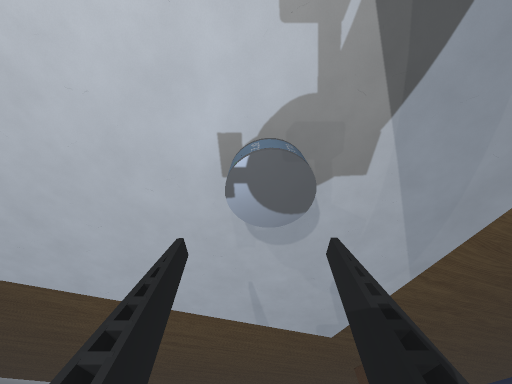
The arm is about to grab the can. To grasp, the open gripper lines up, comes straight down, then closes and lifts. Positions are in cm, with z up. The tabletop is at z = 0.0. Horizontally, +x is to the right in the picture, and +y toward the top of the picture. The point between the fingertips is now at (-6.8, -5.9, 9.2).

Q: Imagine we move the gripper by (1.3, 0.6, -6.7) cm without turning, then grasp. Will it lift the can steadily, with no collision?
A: Yes

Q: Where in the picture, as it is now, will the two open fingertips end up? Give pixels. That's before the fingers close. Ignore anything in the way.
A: (220, 188) and (319, 187)

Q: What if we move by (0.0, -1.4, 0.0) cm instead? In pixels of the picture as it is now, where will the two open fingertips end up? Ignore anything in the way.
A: (190, 260) and (324, 259)

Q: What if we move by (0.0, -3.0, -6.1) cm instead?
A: (210, 221) and (302, 220)
